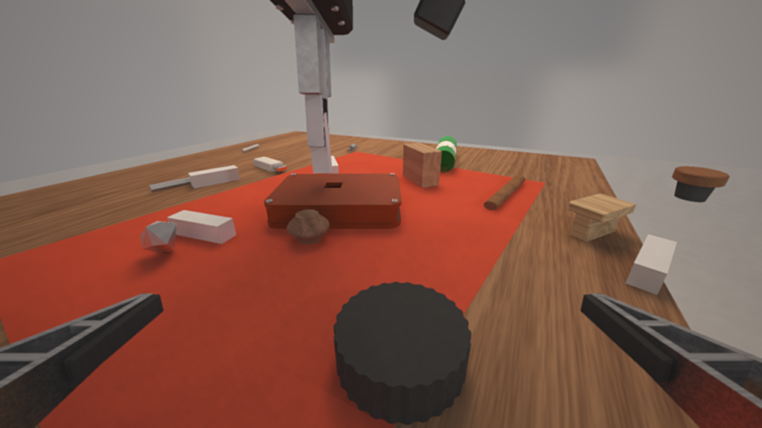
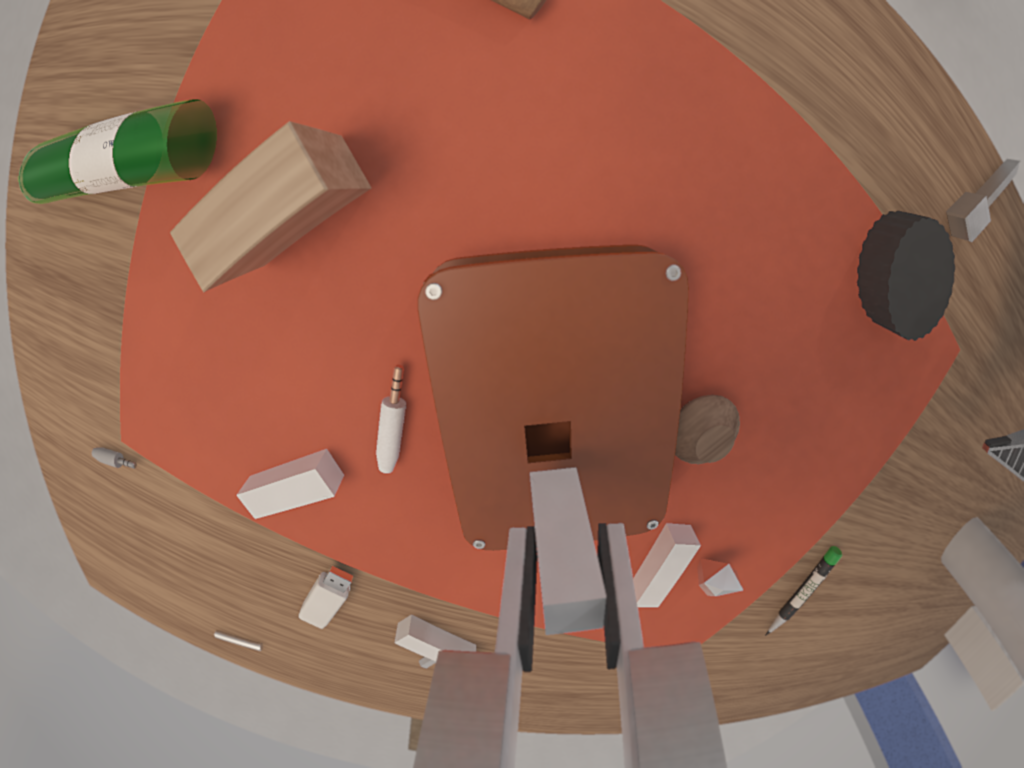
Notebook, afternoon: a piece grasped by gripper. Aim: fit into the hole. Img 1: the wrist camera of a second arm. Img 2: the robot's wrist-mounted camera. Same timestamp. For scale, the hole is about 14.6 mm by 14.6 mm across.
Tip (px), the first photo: [323, 170]
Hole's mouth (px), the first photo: [333, 185]
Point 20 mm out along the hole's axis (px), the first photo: [331, 162]
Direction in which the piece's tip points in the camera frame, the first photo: [0.04, 0.91, 0.42]
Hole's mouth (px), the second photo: [548, 442]
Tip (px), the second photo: [553, 487]
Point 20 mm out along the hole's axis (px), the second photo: [555, 481]
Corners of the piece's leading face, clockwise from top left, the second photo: [529, 472], [576, 467], [576, 501], [533, 505]
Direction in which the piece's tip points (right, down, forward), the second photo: [-0.04, -0.47, 0.88]
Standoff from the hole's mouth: 12.8 mm
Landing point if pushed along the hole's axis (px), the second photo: [549, 462]
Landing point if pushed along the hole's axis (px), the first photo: [324, 184]
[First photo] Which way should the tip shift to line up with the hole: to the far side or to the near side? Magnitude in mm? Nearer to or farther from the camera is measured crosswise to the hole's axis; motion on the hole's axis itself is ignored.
1.6 mm to the near side
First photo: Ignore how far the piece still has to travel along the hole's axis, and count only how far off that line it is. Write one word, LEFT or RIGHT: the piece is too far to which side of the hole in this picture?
LEFT
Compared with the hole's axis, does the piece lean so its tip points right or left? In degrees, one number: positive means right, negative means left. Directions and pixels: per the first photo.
2
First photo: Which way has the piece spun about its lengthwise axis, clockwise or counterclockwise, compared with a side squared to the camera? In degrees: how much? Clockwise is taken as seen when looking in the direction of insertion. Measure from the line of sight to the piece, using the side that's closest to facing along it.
Can't tell exactly from this view: somewhere between 36 degrees clockwise and 7 degrees clockwise. I'd look again from closer, or from another side.
